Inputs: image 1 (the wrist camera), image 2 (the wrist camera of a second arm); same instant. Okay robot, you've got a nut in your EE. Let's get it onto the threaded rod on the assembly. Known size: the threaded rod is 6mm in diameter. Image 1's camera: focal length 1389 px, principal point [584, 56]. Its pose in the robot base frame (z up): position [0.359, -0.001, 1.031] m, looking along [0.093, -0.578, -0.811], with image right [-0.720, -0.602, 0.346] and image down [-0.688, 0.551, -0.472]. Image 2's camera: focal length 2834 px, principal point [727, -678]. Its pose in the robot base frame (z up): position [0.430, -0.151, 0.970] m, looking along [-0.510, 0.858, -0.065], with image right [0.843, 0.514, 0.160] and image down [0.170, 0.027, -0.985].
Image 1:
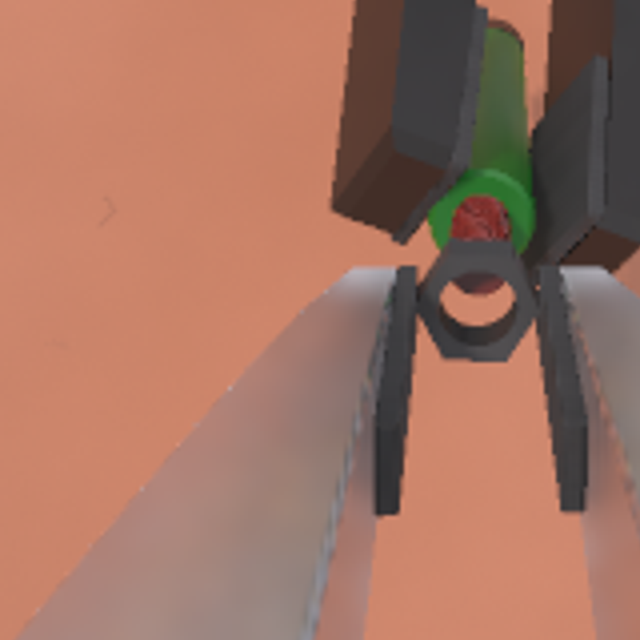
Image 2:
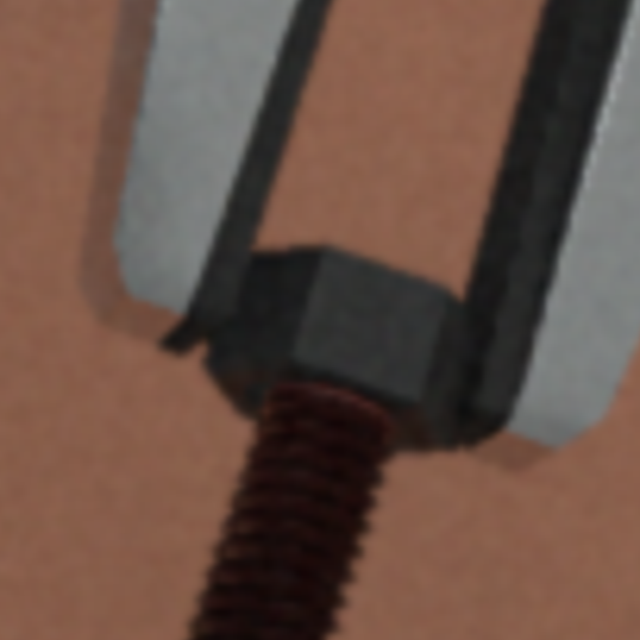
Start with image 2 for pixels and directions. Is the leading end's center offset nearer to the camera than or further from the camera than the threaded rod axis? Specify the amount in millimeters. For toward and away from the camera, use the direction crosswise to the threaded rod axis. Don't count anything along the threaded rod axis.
further, 2.0 mm

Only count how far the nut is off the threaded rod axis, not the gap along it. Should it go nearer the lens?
Yes

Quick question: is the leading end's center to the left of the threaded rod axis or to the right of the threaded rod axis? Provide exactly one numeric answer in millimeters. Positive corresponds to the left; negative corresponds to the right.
0.4

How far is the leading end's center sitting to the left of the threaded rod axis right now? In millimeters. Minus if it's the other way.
0.4

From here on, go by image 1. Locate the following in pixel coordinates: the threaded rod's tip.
[478, 266]

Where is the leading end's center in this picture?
[477, 289]

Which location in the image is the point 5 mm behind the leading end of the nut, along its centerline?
[477, 308]

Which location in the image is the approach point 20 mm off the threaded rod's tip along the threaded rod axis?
[473, 349]

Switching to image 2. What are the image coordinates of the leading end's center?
[323, 413]

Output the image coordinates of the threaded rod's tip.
[334, 409]

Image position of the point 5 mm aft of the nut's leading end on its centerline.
[357, 296]

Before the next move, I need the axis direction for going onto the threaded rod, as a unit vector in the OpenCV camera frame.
[-0.23, 0.75, -0.62]

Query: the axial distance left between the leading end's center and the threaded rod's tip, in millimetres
0.3 mm

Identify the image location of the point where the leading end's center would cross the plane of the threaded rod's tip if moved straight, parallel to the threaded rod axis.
[320, 420]

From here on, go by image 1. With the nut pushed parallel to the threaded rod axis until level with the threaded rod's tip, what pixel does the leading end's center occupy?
[477, 288]
